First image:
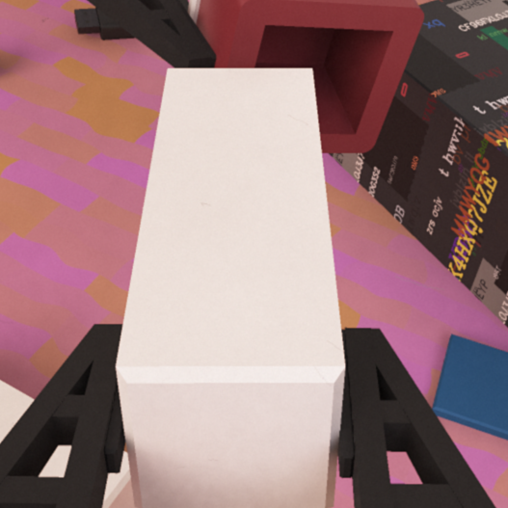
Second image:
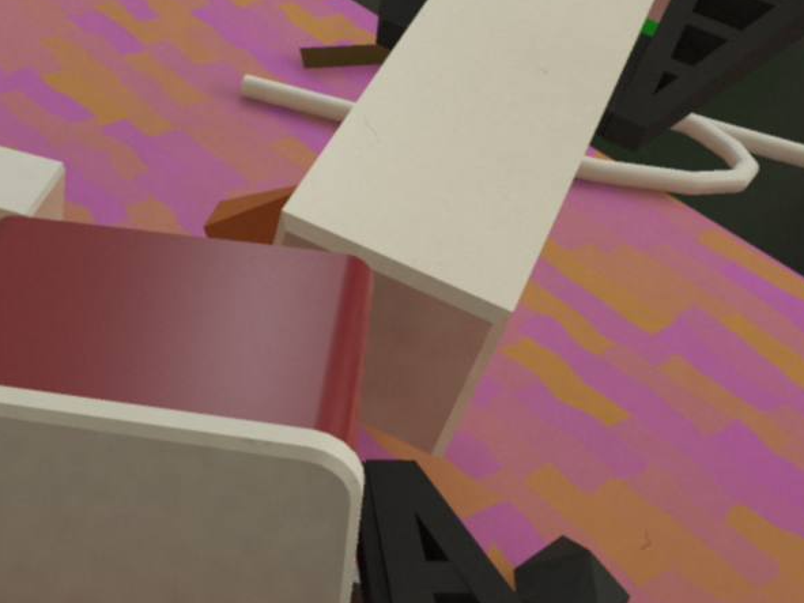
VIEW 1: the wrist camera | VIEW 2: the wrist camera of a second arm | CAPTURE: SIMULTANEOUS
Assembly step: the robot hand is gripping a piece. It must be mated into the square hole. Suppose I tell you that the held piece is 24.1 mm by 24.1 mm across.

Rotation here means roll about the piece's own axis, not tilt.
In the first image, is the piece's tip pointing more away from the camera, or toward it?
away
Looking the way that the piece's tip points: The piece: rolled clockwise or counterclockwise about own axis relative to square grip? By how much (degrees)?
0.0 deg
